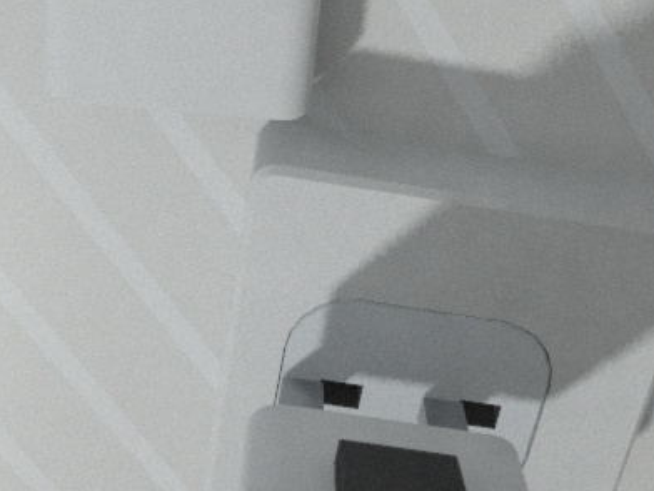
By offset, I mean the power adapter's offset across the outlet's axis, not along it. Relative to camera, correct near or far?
Far
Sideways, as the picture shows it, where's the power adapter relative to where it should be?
Too far left
